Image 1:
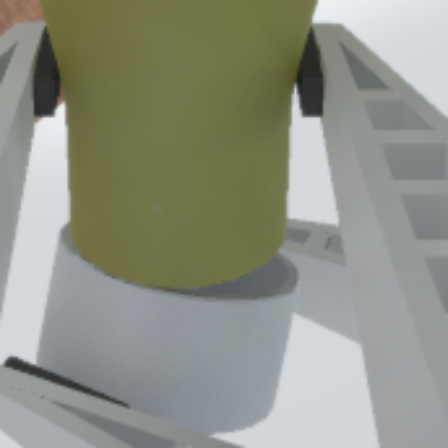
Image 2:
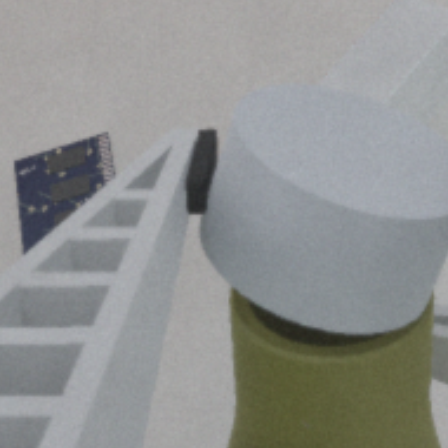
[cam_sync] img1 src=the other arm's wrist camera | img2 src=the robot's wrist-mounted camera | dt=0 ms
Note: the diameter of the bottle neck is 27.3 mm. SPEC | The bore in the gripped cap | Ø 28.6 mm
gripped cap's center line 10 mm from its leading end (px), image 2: [338, 193]
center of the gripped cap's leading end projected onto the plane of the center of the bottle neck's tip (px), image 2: [316, 287]
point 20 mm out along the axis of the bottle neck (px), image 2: [330, 162]
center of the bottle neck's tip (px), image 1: [178, 227]
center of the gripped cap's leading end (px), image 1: [180, 251]
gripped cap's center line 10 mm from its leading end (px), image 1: [166, 324]
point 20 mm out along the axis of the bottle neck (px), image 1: [178, 356]
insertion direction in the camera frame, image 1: [0.00, -0.92, -0.40]
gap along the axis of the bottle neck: 5 mm
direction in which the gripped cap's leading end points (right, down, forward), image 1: [0.19, -0.97, -0.14]
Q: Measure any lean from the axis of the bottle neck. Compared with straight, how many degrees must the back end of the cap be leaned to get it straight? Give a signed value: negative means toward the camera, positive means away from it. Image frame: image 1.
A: +15°
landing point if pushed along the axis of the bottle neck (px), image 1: [180, 217]
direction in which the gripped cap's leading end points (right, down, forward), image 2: [-0.31, 0.87, 0.39]
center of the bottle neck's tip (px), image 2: [331, 290]
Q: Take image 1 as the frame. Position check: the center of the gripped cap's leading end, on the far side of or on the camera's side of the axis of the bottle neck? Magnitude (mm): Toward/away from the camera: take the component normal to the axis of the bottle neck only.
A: 2 mm to the far side
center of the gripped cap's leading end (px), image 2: [315, 256]
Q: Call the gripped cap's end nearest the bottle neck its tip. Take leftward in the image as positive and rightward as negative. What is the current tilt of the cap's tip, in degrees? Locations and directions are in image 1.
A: -11°
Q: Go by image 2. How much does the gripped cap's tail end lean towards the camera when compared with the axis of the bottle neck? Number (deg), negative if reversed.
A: -4
